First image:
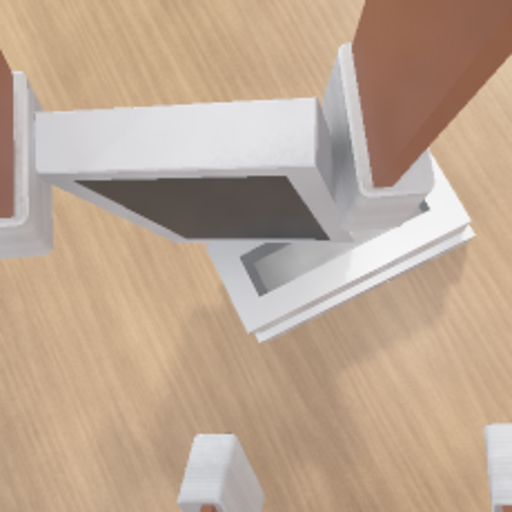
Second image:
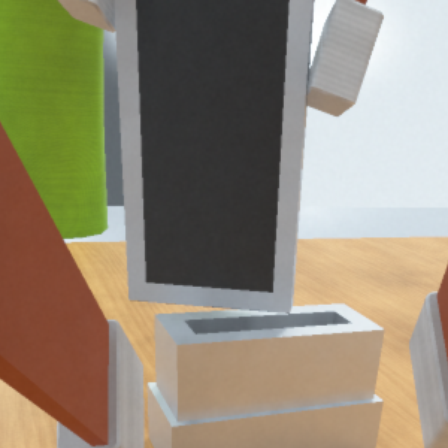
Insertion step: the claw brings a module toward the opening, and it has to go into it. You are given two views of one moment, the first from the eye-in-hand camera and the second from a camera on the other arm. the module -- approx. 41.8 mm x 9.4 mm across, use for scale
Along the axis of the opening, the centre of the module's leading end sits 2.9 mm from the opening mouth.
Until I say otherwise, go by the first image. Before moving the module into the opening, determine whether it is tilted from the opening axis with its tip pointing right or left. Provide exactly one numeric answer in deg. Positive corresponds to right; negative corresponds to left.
1
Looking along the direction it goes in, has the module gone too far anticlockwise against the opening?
No
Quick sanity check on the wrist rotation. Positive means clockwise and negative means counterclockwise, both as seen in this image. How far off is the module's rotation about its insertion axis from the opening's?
28°
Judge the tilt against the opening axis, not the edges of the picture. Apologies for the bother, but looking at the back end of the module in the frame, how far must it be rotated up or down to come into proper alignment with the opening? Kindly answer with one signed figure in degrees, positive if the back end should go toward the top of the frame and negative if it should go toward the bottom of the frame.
-2°
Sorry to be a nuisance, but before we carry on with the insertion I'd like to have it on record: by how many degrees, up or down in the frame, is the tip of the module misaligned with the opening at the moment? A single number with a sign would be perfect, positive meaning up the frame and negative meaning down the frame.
-2°
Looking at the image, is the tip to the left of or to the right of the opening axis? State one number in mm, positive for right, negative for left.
-15.6
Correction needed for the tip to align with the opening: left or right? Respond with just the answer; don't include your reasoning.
Right
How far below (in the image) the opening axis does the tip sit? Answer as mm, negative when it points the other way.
-2.9
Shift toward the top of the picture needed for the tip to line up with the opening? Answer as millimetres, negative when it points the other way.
-2.9
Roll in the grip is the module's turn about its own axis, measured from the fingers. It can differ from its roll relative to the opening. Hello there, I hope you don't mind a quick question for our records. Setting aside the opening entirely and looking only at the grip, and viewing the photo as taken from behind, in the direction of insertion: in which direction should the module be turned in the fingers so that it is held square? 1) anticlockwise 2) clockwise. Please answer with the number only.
1
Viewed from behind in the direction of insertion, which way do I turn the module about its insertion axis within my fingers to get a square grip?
Anticlockwise
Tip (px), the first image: (261, 222)
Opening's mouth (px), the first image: (331, 234)
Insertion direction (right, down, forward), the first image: [0.28, 0.13, 0.95]
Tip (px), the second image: (212, 302)
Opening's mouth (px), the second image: (270, 321)
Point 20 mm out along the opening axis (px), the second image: (275, 242)
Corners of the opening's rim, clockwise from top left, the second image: (183, 320), (334, 311), (352, 323), (195, 334)
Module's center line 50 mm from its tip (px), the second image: (214, 82)
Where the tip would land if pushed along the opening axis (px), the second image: (212, 313)
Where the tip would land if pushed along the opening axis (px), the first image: (263, 224)
